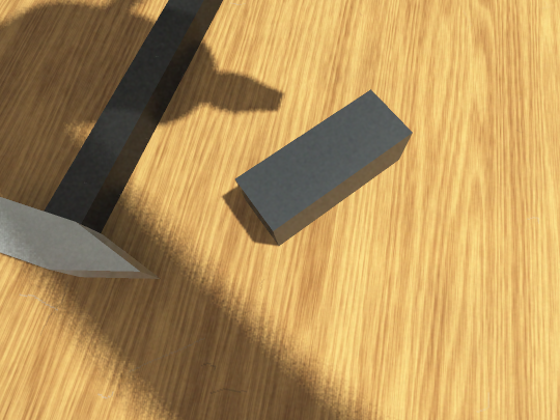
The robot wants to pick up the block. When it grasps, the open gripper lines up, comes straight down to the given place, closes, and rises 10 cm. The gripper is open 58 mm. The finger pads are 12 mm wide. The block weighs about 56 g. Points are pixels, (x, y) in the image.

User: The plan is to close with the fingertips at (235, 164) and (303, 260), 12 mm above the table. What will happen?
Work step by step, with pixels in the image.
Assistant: Way in: clear.
The fingers overlap it by 16 mm from their tips.
Width at the pads: 29 mm
Once gripped, the pads press on it head-on.
Weight: about 56 g
Center of mass: (324, 168), 35 mm horizontally from the middle of where it's gripped
The pads can hold that.
Answer: It's held firmly, and lifts cleanly.
